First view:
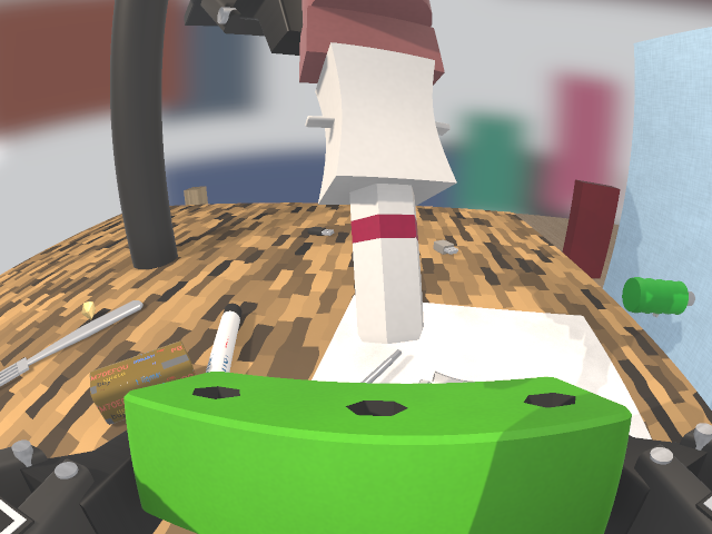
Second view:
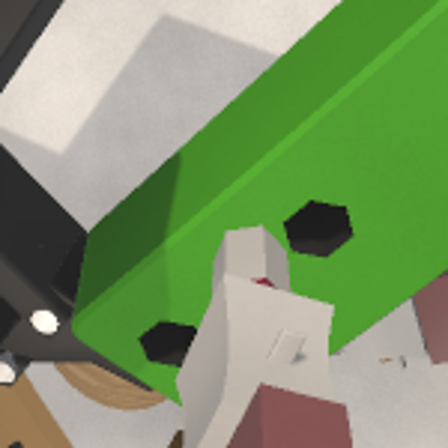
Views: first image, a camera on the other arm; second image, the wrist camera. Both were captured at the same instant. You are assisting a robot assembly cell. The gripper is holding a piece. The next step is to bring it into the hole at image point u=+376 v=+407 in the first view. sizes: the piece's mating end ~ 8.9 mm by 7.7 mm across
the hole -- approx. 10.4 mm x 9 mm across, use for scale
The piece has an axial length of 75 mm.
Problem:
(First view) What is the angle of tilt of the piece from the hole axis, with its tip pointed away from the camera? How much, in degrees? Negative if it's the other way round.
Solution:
5
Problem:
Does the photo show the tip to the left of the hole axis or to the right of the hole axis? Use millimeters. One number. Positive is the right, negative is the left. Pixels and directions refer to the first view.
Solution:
2.1
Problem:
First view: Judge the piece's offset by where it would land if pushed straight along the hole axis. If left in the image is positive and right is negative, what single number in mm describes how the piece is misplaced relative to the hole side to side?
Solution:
-2.1 mm
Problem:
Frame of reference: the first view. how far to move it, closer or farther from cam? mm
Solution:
farther, 11.6 mm
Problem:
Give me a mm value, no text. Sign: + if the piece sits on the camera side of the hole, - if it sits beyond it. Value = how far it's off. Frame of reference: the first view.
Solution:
11.6
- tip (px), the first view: [392, 338]
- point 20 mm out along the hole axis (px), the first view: [377, 286]
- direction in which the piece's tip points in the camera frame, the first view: [0.06, 1.00, -0.06]
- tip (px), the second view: [249, 252]
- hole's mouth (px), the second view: [318, 229]
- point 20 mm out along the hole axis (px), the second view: [336, 327]
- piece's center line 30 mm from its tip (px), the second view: [255, 420]
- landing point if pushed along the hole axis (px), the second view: [245, 195]
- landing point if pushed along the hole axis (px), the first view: [391, 432]
